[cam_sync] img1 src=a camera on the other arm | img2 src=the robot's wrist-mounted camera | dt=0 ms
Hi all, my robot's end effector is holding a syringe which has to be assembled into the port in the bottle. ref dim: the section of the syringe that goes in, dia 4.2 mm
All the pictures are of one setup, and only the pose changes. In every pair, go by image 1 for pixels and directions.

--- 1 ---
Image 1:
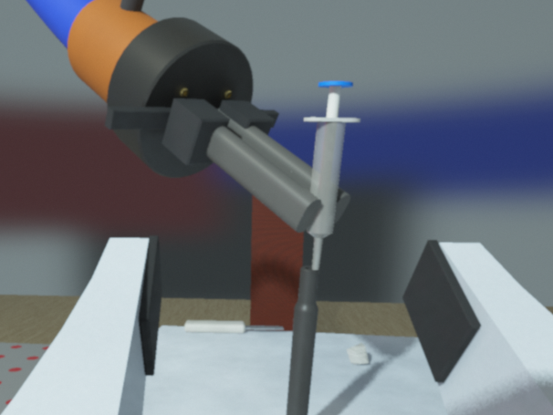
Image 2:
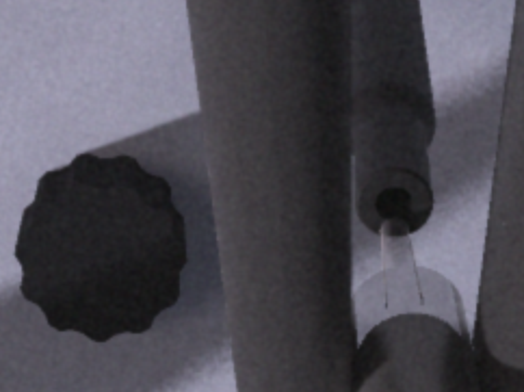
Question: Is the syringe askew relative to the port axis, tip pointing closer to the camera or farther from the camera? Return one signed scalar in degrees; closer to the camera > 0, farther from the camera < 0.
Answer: 1

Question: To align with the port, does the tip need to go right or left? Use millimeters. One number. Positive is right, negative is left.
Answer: -2.7

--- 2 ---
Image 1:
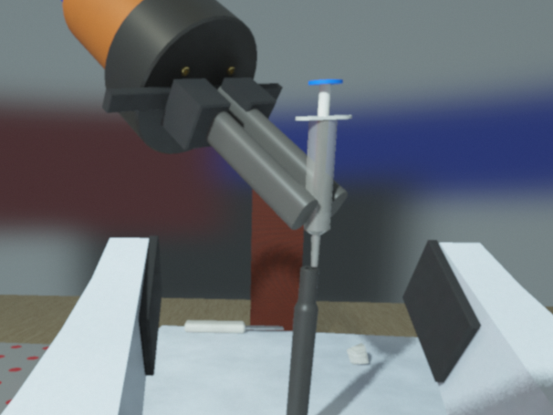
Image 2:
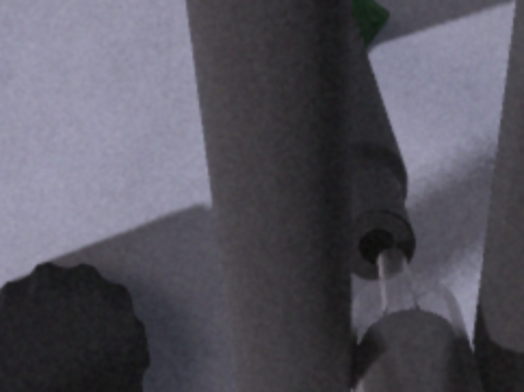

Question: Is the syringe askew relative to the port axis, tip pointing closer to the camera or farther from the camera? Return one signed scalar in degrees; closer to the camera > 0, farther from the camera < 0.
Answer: -1

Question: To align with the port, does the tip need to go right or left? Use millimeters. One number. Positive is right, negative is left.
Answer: -2.1

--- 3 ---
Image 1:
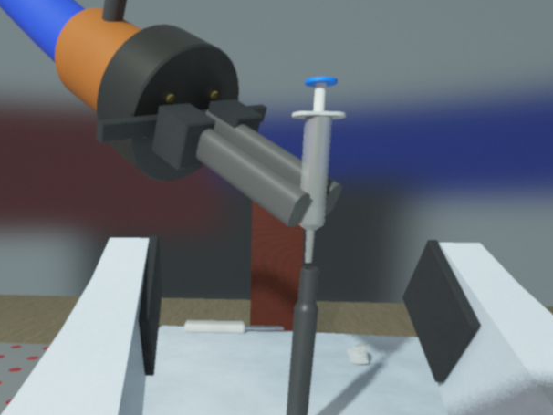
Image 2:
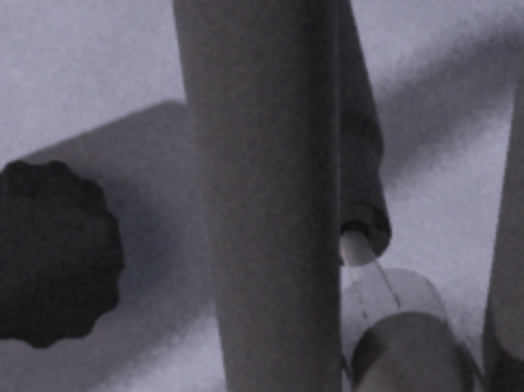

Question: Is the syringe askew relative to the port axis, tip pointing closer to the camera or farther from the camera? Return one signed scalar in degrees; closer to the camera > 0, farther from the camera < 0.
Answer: 8

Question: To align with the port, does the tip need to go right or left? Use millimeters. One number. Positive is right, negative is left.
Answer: 1.0

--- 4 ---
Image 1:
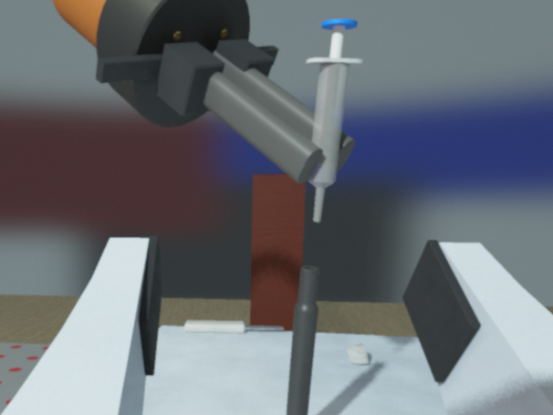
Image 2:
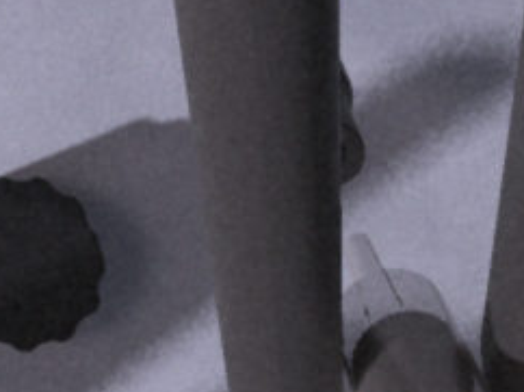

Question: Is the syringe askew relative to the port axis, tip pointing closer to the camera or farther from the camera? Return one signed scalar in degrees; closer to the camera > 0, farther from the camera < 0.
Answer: 2

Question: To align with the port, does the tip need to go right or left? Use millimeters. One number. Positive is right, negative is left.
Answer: -1.3

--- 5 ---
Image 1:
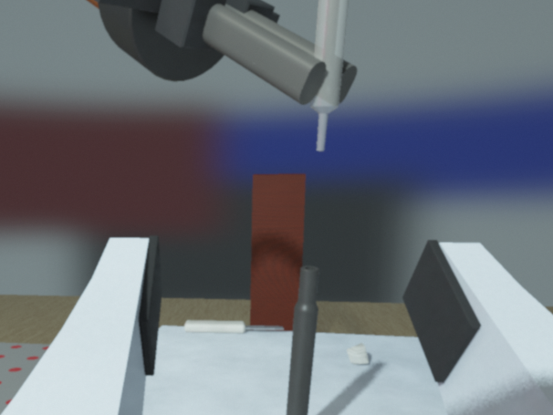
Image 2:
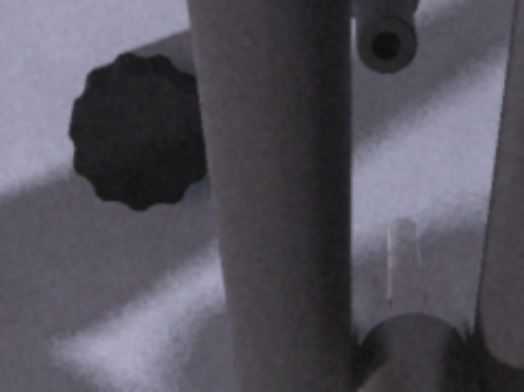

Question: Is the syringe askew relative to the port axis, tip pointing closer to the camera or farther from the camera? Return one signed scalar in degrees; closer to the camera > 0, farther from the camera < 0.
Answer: 0

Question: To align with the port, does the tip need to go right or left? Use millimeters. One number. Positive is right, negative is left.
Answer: 0.0
